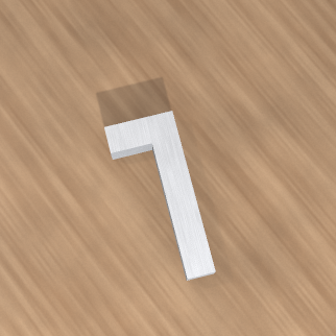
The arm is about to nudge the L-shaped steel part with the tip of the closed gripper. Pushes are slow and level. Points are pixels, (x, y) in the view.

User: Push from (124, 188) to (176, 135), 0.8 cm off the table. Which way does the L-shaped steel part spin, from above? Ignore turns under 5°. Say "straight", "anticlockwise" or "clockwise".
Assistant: clockwise
